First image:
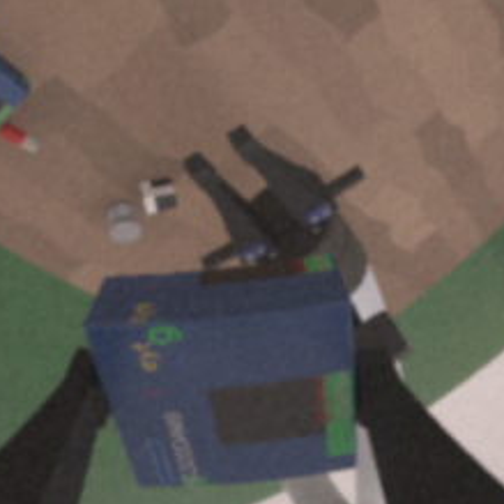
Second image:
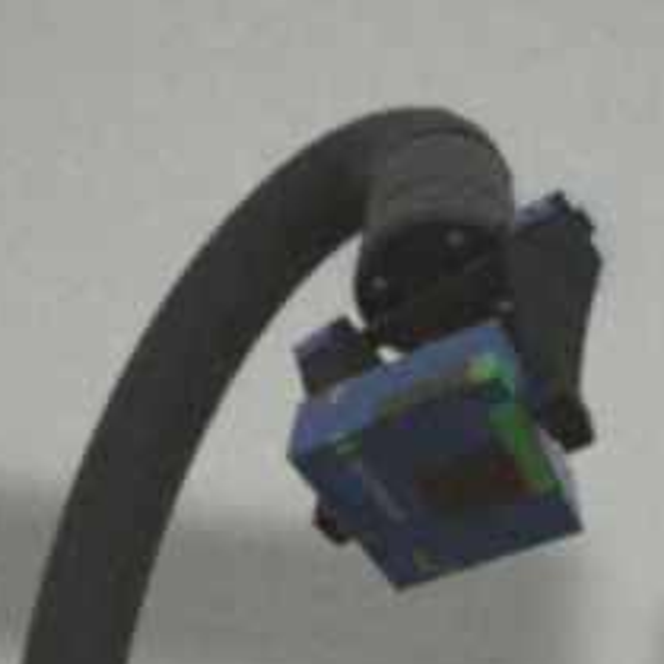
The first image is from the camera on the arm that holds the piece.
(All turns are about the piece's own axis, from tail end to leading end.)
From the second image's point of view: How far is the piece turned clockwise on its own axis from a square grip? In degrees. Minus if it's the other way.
8
